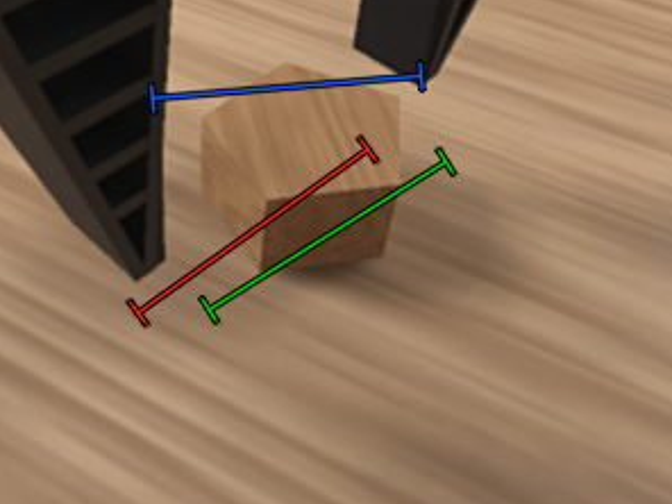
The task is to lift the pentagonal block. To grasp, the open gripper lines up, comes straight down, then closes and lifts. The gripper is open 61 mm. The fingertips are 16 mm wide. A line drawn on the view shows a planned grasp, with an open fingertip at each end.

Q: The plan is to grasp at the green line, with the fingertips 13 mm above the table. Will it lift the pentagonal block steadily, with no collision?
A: No
